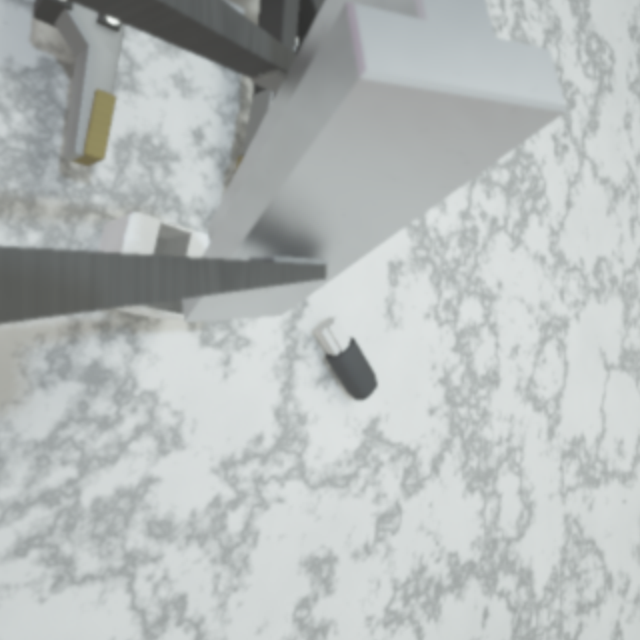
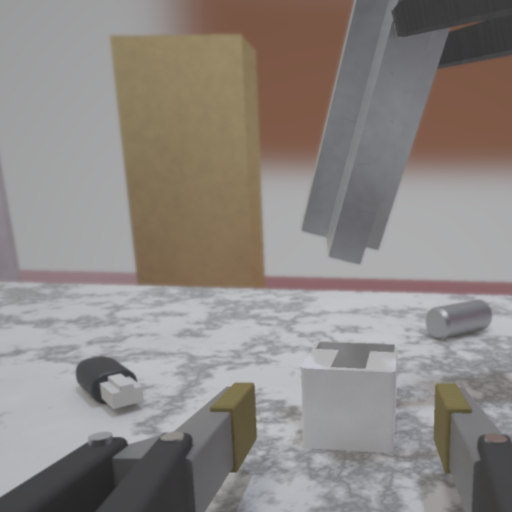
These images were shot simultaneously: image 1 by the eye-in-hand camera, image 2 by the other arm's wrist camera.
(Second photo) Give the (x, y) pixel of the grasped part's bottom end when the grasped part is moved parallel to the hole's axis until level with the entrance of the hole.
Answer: [341, 351]
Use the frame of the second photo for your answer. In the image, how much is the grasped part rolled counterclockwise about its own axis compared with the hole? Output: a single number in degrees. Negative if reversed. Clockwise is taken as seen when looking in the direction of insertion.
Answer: +14
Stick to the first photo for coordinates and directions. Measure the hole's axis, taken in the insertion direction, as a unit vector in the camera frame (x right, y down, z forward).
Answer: [-0.65, 0.03, 0.76]
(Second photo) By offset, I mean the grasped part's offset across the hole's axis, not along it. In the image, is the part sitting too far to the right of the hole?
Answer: No
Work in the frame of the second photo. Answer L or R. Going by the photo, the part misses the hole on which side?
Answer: L
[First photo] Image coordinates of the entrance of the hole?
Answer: [167, 268]
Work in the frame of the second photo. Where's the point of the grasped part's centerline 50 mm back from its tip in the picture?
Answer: [384, 93]
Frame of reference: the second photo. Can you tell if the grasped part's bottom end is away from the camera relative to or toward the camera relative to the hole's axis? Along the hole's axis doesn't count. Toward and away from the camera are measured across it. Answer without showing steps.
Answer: away
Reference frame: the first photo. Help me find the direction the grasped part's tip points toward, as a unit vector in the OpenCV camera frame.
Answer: [-0.43, 0.28, 0.86]
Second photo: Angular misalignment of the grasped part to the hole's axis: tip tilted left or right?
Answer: left
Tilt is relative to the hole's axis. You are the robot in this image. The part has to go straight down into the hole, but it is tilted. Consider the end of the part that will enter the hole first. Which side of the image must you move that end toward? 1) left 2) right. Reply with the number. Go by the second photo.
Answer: 2
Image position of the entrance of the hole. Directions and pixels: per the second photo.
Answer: [352, 354]
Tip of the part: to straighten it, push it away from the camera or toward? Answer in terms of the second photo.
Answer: Toward
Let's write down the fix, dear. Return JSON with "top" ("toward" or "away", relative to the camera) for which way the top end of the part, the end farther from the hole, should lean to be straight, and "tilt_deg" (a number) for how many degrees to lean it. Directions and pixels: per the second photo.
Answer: {"top": "away", "tilt_deg": 13}
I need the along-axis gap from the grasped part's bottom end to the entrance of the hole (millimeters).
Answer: 38.6 mm
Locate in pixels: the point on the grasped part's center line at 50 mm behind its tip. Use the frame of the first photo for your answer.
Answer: [281, 206]
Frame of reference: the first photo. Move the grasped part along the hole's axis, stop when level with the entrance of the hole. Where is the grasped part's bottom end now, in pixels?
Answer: [178, 278]
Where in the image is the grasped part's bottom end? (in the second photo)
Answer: [341, 247]
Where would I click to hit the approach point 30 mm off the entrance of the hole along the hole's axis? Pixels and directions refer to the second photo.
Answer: [353, 272]
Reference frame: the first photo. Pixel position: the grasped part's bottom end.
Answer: [229, 272]
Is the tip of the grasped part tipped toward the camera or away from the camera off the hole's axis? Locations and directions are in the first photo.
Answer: away
